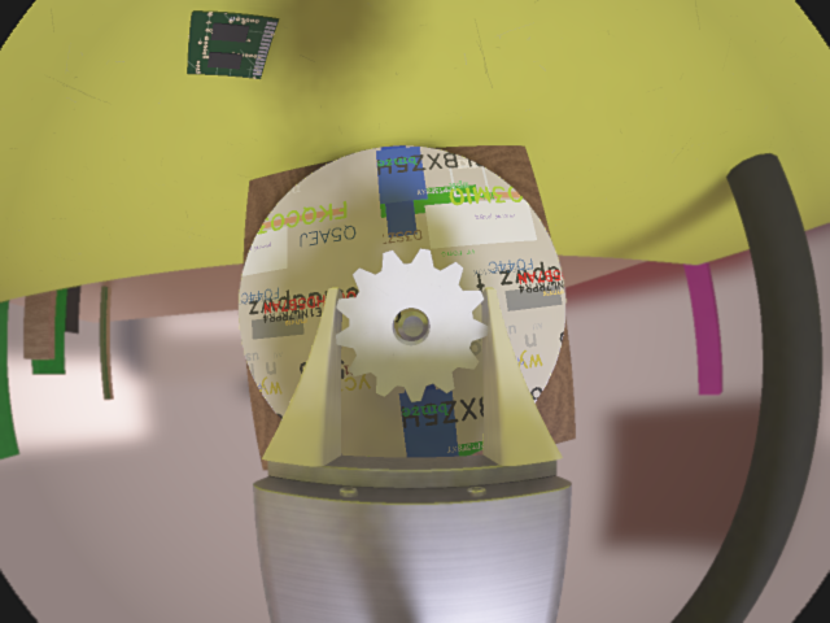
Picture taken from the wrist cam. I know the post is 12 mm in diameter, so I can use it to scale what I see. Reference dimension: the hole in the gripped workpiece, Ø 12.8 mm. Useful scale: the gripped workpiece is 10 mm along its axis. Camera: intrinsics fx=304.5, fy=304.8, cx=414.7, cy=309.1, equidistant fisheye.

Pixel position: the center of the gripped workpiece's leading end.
[411, 324]

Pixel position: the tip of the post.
[413, 326]

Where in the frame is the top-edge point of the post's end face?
[413, 316]

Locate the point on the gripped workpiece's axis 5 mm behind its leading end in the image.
[411, 325]

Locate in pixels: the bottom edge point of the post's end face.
[413, 336]

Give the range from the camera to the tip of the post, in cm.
11.6 cm

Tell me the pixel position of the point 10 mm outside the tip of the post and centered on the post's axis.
[412, 324]

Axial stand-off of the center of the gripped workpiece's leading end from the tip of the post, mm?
Can't tell exactly from nearly end-on: about 1 to 14 mm. A side view would settle it.

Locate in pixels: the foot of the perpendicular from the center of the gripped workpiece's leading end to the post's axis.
[412, 325]

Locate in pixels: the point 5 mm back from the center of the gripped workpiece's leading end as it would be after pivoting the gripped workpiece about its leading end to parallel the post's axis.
[411, 323]

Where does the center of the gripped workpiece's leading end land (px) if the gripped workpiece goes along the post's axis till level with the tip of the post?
[411, 325]

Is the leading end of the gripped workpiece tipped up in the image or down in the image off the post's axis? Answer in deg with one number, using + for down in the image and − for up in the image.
-10
